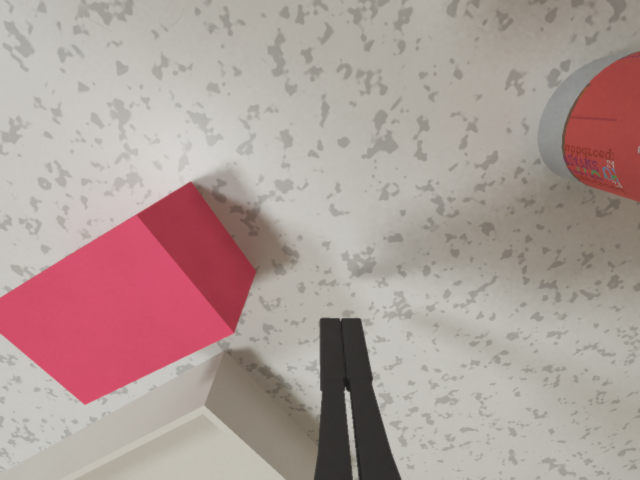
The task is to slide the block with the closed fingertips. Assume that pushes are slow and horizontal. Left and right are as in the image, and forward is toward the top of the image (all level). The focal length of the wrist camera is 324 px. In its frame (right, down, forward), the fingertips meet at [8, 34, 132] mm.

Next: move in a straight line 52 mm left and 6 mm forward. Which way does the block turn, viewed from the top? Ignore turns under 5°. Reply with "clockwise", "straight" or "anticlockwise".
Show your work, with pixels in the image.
The push goes from [340, 324] to [210, 312].
In the image, it goes mostly left.
The center of mass is at [140, 288]. Projected to the push's height, it's at [125, 304].
The push's line passes through the center of mass.
Pushing left, through the center of mass, slides it with almost no turn.
Answer: straight
